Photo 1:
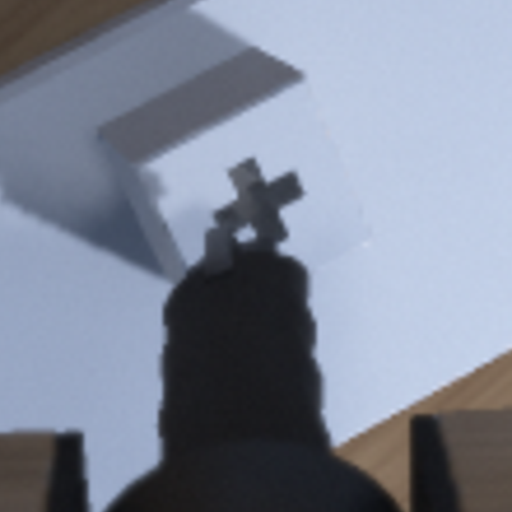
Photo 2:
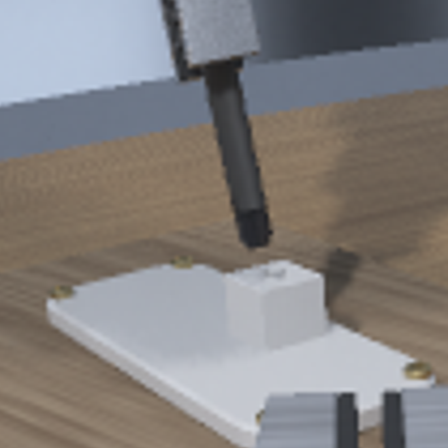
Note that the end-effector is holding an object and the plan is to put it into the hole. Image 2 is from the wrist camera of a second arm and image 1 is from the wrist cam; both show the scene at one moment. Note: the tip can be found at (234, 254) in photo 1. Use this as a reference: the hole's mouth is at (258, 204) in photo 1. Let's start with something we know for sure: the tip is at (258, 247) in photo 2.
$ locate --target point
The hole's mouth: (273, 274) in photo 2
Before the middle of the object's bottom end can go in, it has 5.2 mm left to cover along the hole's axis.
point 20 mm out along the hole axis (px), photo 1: (345, 273)
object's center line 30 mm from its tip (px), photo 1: (241, 442)
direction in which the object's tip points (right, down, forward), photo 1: [-0.02, -0.45, 0.89]
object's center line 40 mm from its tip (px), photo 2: (219, 67)
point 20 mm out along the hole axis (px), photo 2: (267, 184)
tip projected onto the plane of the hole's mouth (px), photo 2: (260, 270)
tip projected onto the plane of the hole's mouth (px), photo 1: (215, 236)
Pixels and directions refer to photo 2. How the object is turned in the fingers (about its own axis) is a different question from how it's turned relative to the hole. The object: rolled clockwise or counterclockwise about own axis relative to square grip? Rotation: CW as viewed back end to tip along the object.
counterclockwise
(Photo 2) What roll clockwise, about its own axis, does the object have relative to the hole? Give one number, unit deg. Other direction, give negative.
2.0
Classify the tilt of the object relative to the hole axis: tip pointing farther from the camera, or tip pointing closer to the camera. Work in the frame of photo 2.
closer
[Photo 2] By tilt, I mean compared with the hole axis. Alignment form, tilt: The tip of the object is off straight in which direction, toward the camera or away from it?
The tip is off straight by 15.1° toward the camera.
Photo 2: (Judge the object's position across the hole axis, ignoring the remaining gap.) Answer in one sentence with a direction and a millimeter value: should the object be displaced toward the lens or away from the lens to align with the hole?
It should be displaced 3.4 mm toward the lens.
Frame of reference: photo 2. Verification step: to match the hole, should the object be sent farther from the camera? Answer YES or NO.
NO
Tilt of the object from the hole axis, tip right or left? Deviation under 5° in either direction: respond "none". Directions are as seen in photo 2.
right
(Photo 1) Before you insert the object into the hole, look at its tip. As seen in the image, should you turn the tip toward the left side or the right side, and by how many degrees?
The left side, 15.8 degrees
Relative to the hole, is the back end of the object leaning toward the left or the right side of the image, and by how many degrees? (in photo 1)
Toward the left side, 15.8 degrees
